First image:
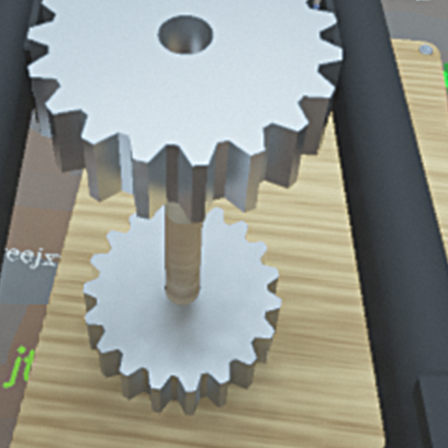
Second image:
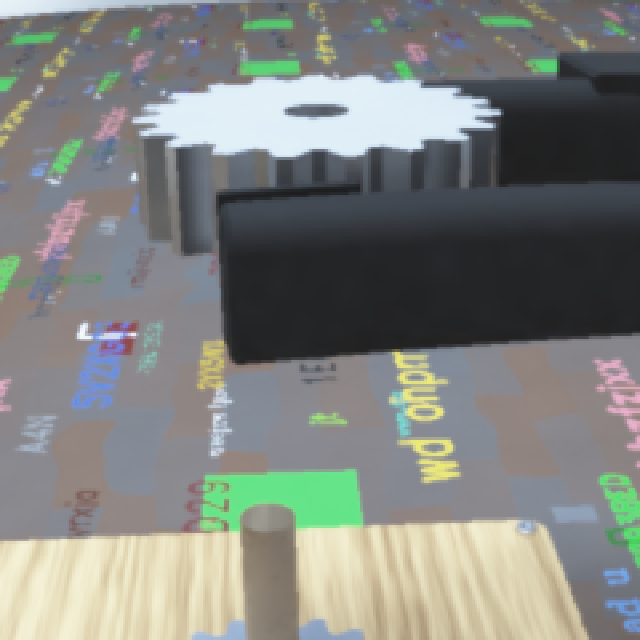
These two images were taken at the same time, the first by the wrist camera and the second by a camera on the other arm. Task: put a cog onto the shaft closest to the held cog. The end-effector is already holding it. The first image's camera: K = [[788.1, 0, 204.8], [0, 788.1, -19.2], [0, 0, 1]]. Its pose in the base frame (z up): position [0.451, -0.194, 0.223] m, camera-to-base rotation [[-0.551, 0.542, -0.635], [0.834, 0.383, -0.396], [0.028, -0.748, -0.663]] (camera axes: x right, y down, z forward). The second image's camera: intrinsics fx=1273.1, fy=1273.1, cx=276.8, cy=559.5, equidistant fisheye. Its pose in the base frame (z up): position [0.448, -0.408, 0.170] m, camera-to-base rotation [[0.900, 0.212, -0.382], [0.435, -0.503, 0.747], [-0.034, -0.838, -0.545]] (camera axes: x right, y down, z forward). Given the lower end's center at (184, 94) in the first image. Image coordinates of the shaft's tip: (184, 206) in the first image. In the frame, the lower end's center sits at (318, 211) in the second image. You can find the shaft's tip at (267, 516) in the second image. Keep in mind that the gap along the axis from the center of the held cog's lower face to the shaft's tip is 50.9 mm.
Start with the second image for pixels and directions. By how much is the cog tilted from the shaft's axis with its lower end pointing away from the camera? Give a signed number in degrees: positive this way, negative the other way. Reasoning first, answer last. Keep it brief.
If it were straight, the cog would be seen about 73° from end-on
It's seen about 73° from end-on
Its top leans 73 - 73 = 0°
Answer: 0

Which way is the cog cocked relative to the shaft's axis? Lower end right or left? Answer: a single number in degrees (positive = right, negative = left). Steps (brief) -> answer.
Lower end at (318, 211)
10 mm back along its center line: (317, 145)
If it were straight, that would be at (317, 145)
The difference has a component of 0.0 px right
At about 7.02 px/mm, that's 0.0 / 7.02 = 0.0 mm
Its top leans asin(0.0 / 10) = 0° that way
Answer: 0

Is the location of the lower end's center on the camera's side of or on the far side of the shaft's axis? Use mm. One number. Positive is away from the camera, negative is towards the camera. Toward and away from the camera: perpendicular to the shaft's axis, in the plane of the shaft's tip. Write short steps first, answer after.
The second image: lower end at (318, 211), shaft at (267, 516)
The first image: lower end at (184, 94), shaft at (184, 206)
Let g be the gap along the axis, d the offset away from the second image's camera, and s the offset to the right in the second image
s ≈ 9.4 mm
In the second image it looks 44.0 mm out along the axis: 0.86 g + 0.52 d - 0.01 s = 44.0
In the first image it looks -0.3 mm across the axis (right is positive): 0.99 d - 0.13 s = -0.3
Solving: g = 50.7 mm, d = 0.9 mm
Answer: +0.9

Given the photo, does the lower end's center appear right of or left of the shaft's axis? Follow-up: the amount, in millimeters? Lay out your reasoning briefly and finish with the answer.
Lower end at (318, 211), shaft at (267, 516)
Gap along the axis ≈ 50.9 mm
Pushed straight on, it lands at (324, 511)
Its miss has a component of 57.4 px right
Scale that way ≈ 6.13 px/mm
Offset = 57.4 / 6.13 = 9.4 mm
Answer: 9.4 mm right
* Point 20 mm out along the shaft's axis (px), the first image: (185, 154)
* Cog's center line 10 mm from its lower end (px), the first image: (185, 55)
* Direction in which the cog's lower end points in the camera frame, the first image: [-0.03, 0.75, 0.66]
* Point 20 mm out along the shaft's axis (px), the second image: (262, 406)
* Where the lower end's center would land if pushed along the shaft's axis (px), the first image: (182, 243)
